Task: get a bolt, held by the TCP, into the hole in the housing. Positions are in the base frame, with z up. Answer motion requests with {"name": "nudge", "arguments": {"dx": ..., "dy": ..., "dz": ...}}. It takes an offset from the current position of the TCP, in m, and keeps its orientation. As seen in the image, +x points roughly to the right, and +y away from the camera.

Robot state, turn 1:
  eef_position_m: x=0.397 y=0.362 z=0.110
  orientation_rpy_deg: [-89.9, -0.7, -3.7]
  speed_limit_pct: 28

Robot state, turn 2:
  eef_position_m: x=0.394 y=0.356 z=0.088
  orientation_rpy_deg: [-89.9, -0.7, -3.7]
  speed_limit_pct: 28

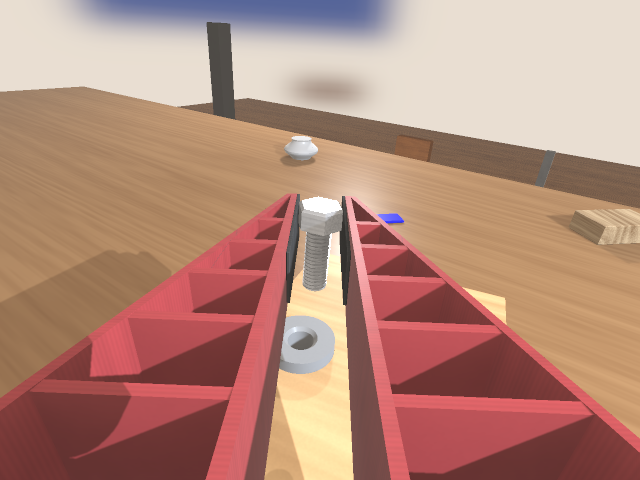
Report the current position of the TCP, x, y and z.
x=0.394 y=0.356 z=0.088
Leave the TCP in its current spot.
{"name": "nudge", "arguments": {"dx": 0.000, "dy": 0.000, "dz": 0.000}}
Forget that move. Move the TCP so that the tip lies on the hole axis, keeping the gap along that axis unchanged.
{"name": "nudge", "arguments": {"dx": -0.004, "dy": -0.006, "dz": 0.000}}
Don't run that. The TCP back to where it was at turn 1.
{"name": "nudge", "arguments": {"dx": 0.003, "dy": 0.006, "dz": 0.022}}
